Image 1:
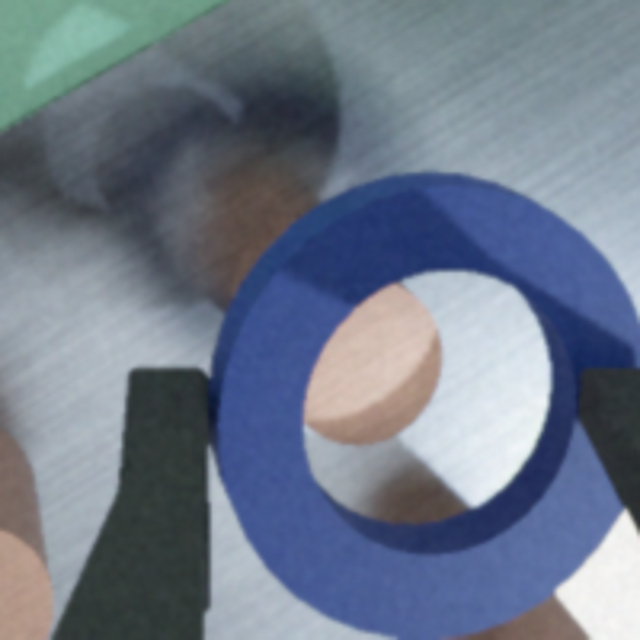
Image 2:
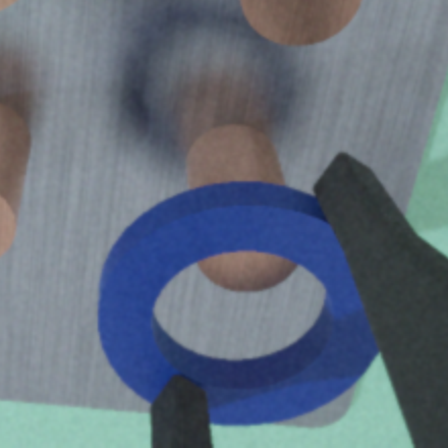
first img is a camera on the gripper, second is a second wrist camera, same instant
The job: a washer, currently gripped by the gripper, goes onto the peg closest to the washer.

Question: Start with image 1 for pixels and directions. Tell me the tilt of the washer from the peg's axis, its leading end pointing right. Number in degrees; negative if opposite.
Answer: 0
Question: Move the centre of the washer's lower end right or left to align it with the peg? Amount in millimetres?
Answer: 4 mm left
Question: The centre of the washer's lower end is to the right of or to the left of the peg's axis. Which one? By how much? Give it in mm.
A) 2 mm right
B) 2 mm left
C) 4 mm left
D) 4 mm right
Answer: D
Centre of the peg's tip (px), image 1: [363, 363]
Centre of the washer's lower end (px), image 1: [420, 388]
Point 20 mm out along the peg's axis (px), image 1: [423, 437]
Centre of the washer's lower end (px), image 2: [237, 294]
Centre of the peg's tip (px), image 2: [248, 251]
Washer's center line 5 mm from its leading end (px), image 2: [241, 315]
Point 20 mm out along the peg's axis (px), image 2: [264, 334]
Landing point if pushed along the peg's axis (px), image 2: [233, 265]
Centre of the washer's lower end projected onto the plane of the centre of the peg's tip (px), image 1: [398, 363]
